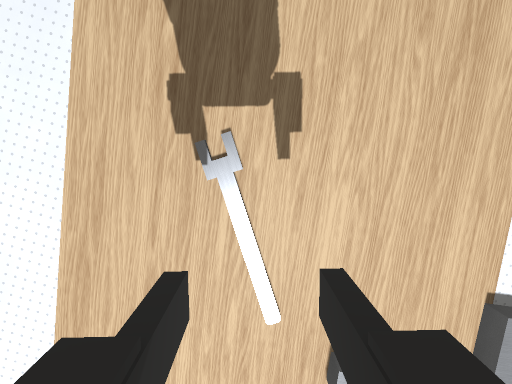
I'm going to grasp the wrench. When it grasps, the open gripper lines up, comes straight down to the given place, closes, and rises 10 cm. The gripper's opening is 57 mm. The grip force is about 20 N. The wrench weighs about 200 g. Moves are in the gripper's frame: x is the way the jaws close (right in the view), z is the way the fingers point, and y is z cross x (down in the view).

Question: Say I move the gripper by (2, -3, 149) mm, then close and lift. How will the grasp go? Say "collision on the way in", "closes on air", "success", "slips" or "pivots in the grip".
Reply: success

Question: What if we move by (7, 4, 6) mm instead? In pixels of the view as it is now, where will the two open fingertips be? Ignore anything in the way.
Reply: (206, 297) and (331, 294)

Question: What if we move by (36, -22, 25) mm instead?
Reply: (268, 231) and (380, 229)
